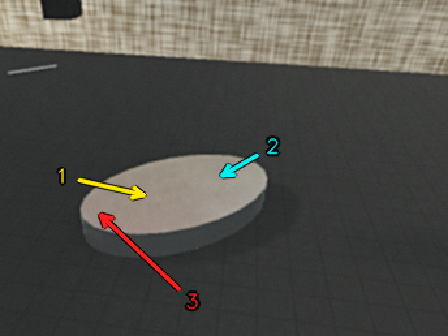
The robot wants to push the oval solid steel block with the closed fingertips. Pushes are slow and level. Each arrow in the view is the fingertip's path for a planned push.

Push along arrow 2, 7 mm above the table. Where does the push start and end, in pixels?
From (256, 155) to (222, 175)

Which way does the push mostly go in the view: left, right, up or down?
left

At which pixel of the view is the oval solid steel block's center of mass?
(179, 199)

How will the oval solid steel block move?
It slides along with almost no turn.
